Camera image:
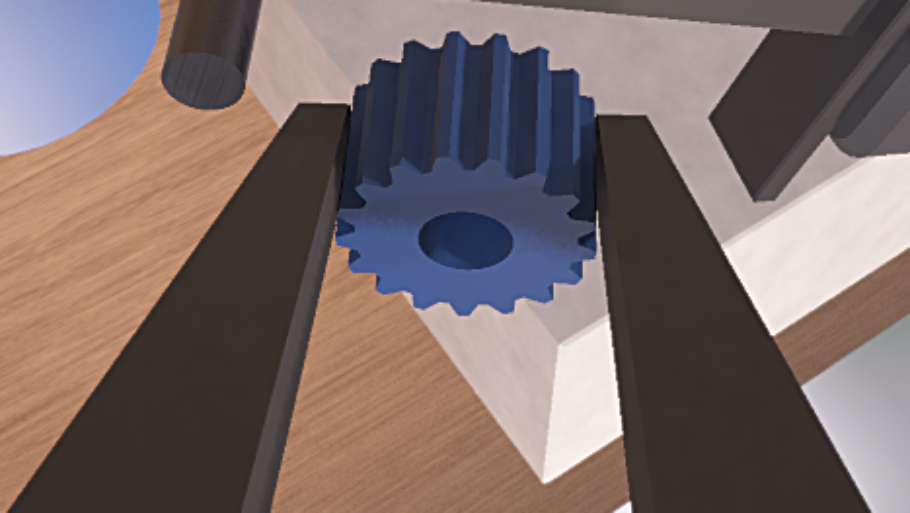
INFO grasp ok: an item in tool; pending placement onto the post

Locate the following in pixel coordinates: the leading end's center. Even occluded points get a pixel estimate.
(473, 116)

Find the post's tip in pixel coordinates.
(203, 81)

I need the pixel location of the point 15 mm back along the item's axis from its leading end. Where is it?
(466, 226)

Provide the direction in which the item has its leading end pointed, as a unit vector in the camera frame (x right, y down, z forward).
[0.05, -0.73, 0.69]

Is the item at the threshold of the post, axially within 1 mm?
yes

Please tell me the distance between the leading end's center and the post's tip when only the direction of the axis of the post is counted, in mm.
0.7 mm

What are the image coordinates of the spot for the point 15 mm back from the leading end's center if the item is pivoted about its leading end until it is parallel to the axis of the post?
(468, 224)

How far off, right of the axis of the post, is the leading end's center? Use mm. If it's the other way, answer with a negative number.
29.7

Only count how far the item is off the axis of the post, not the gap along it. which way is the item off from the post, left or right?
right

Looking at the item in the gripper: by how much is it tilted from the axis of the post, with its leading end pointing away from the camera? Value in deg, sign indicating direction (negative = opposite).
-1
